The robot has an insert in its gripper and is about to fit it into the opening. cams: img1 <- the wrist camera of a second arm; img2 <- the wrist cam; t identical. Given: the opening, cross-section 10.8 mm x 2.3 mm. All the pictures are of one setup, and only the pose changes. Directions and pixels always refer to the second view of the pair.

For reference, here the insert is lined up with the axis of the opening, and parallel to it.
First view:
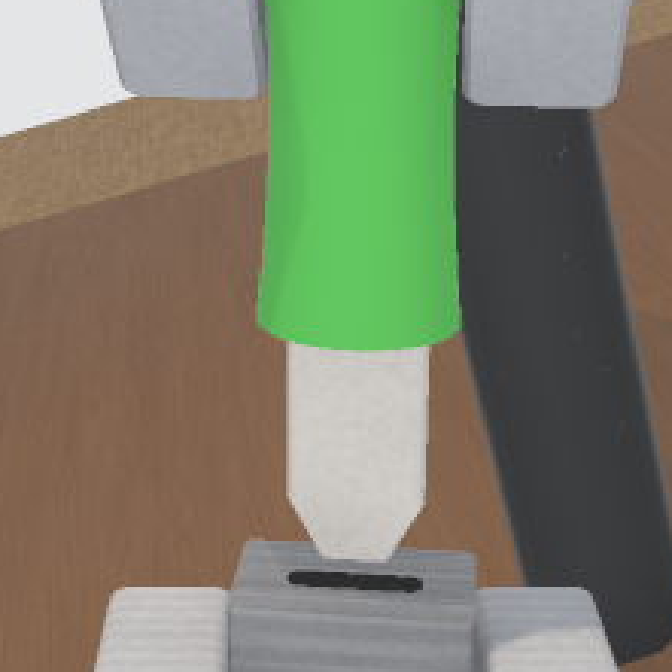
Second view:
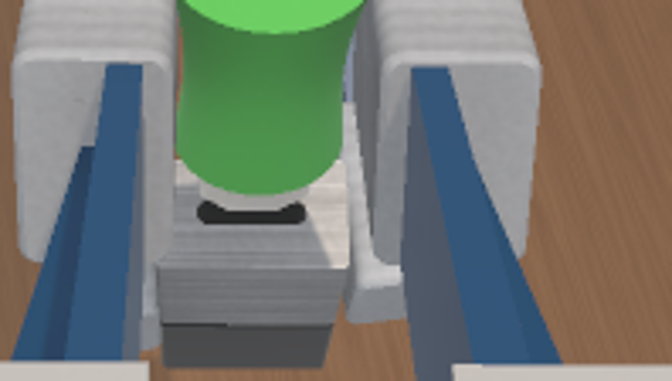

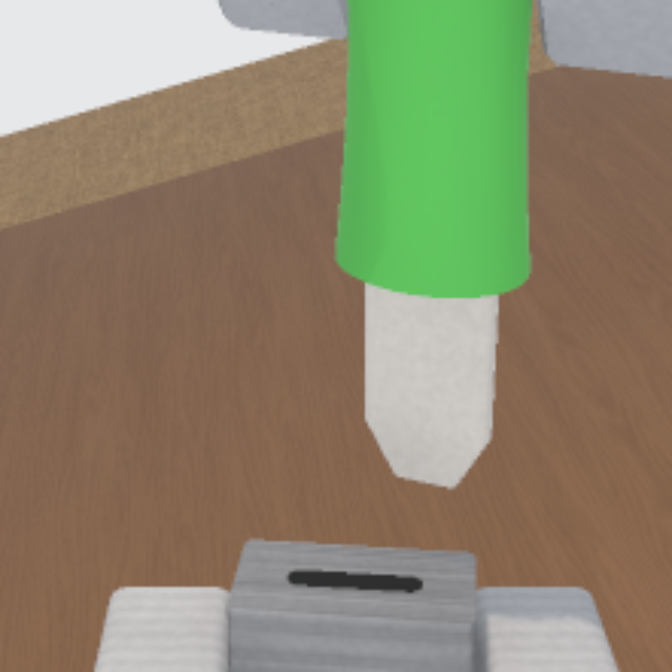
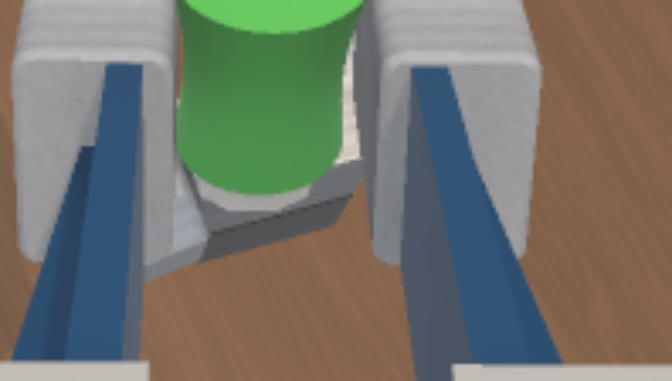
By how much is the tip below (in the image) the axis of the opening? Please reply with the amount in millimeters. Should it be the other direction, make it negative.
9

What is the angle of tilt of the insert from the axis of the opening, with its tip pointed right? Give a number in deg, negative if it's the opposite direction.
2

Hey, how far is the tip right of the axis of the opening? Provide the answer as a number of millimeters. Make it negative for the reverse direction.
-3
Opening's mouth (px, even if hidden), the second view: x=277, y=125

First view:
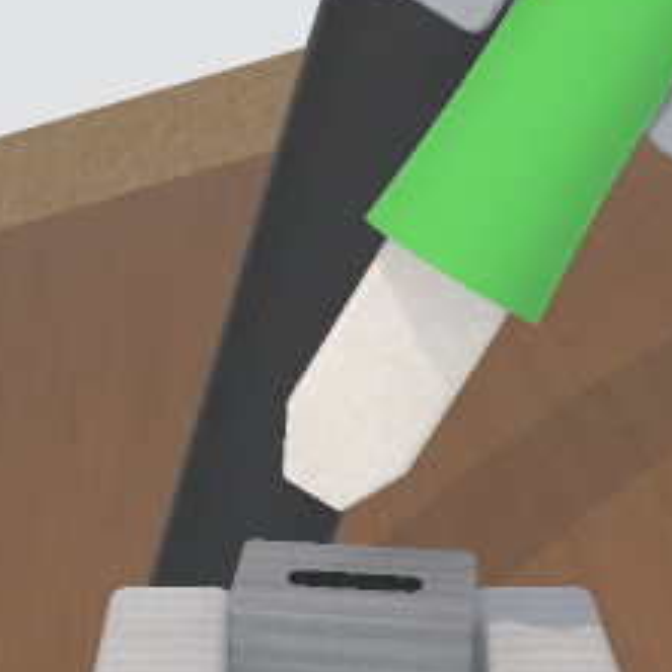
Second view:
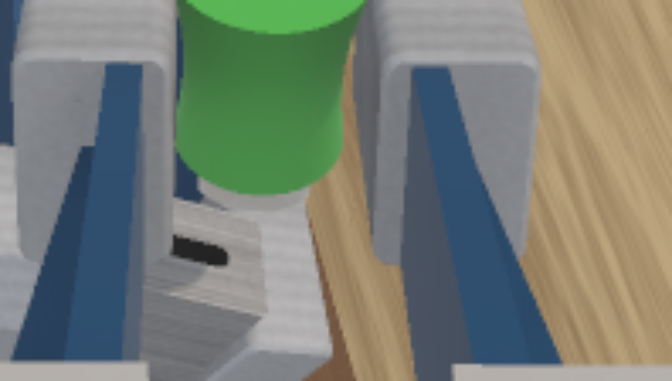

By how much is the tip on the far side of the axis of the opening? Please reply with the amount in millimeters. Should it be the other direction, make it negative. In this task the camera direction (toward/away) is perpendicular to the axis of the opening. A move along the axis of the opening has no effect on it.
3
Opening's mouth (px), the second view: x=181, y=247

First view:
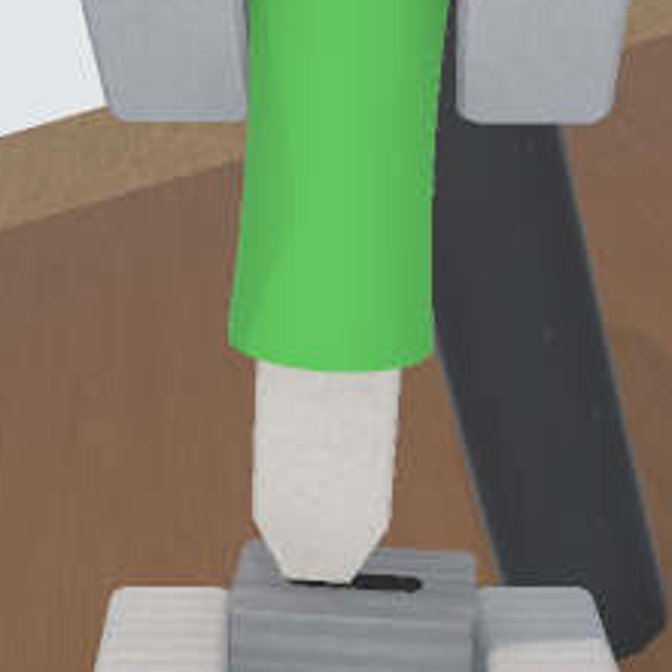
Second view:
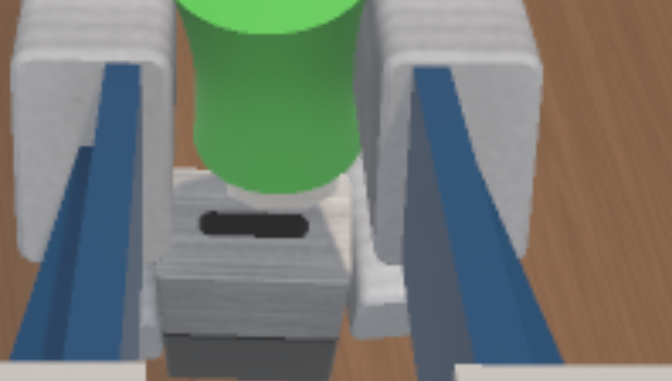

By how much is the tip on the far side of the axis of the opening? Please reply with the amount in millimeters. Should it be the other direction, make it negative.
2

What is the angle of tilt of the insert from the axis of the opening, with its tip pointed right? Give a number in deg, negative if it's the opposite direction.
2

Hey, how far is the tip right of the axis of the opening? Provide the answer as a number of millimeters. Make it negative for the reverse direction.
3
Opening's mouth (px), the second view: x=253, y=225
